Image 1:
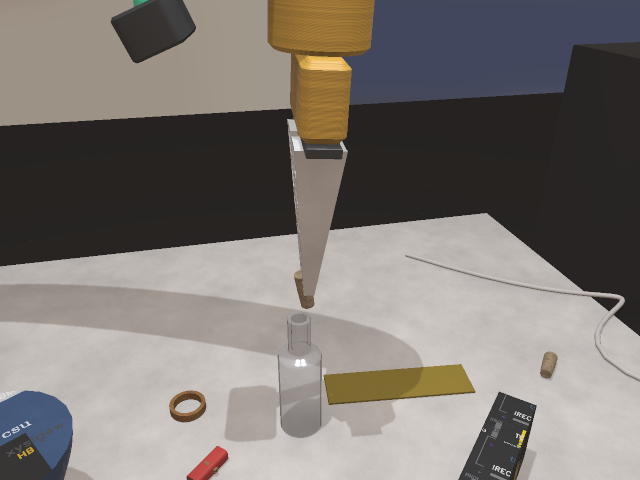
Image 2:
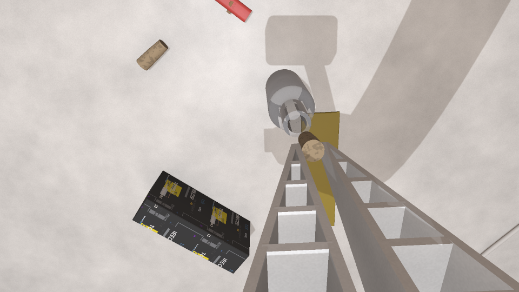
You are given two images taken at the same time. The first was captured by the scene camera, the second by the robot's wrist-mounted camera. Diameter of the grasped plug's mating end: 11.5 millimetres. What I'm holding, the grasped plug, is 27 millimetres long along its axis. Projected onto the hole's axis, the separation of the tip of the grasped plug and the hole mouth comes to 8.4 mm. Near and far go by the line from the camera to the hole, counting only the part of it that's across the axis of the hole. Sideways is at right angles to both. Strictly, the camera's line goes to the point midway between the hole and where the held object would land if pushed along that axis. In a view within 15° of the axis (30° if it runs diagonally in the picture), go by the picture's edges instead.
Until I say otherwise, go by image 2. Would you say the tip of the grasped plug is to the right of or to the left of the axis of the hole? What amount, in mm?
right, 1.9 mm
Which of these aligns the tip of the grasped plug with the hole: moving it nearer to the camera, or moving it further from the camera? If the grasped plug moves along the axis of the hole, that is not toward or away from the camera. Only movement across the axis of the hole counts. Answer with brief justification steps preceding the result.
Image 2: tip at [306, 139], hole at [297, 124]
Image 1: tip at [307, 304], hole at [299, 318]
Let g be the gap along the axis, d the offset away from image 2's camera, and s the offset to the right in image 2
s ≈ 1.9 mm
In image 2 it looks 10.6 mm out along the axis: 0.34 g + 0.94 d - 0.01 s = 10.6
In image 1 it looks 9.7 mm out along the axis: 0.81 g + 0.23 d + 0.53 s = 9.7
Solving: g = 8.4 mm, d = 8.3 mm
Answer: nearer
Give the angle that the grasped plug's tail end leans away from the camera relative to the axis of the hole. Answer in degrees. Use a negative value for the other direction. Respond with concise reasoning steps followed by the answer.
Tip at [306, 139]
20 mm back along its center line: [311, 147]
If it were straight, that would be at [311, 152]
The difference has a component of 4.5 px nearer to the camera
At about 1.64 px/mm, that's 4.5 / 1.64 = 2.7 mm
Its tail end leans asin(2.7 / 20) = 8° that way, so its tip points further from the camera
Answer: -8
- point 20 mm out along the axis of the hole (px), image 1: [298, 295]
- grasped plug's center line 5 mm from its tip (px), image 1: [306, 299]
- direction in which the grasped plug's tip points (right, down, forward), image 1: [0.14, 0.87, 0.47]
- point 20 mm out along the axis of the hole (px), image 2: [301, 135]
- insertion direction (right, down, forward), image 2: [-0.01, -0.38, 0.92]
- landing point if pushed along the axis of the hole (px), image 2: [304, 134]
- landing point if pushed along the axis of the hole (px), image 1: [307, 314]
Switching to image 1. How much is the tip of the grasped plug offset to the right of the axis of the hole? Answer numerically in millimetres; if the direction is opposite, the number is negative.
6.7
